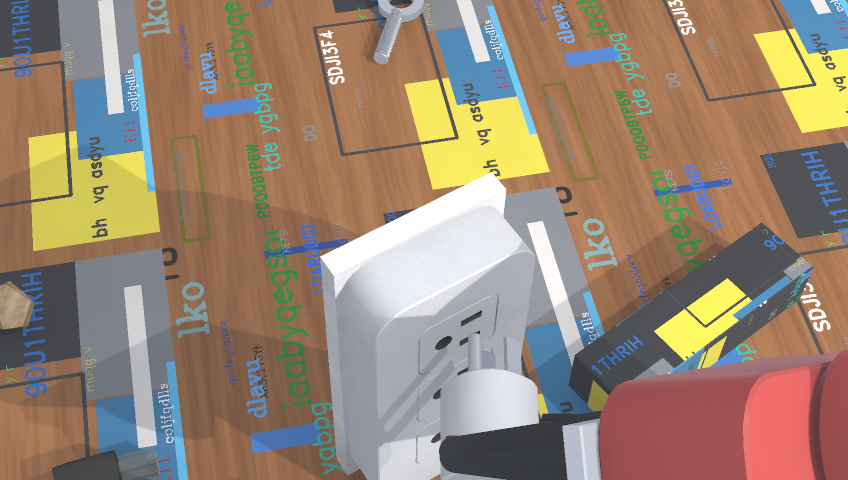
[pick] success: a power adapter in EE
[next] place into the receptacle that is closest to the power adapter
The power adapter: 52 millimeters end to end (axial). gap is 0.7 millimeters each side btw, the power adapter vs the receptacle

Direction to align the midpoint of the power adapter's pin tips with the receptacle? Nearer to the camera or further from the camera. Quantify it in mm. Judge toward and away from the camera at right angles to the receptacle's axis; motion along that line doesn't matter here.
Further, 0.3 mm
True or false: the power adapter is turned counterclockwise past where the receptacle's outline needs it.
False
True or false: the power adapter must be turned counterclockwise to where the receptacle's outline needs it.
True
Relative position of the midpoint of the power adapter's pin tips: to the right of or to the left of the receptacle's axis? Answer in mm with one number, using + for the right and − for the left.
6.9
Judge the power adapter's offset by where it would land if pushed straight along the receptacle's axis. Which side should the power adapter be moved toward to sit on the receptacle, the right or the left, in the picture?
left
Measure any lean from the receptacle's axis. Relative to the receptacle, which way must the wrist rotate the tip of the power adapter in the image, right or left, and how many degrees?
Left, 32 degrees
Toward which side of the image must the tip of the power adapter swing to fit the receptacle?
Left
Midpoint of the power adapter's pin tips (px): (488, 341)
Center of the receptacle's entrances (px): (458, 335)
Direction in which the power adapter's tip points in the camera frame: [0.01, -0.84, 0.54]
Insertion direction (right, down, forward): [-0.54, -0.69, 0.49]
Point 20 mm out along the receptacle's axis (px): (491, 378)
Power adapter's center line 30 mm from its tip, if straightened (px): (539, 407)
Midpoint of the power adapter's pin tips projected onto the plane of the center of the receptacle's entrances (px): (473, 322)
